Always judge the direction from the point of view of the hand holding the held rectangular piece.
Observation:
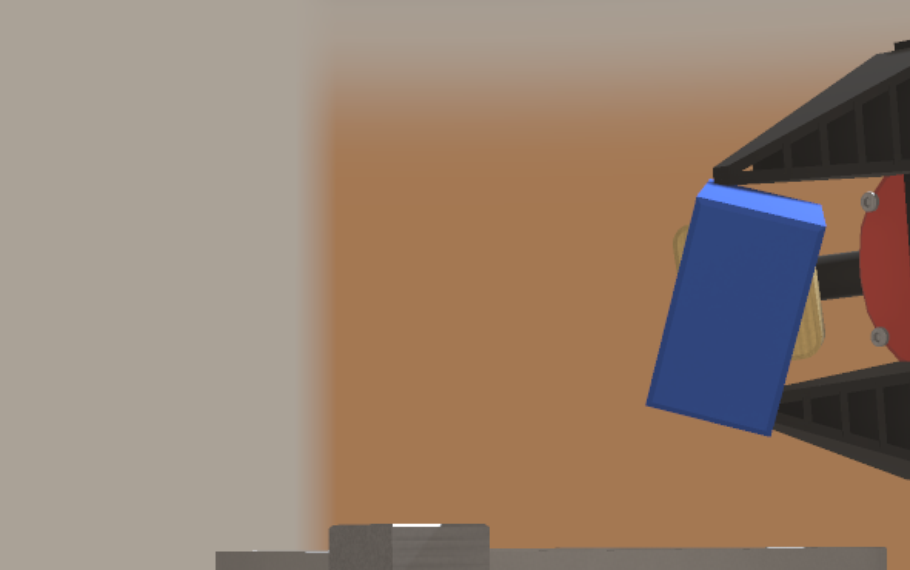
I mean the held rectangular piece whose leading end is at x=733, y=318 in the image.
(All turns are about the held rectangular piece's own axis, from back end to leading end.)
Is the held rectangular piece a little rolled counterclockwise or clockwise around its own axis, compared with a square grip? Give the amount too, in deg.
19° counterclockwise
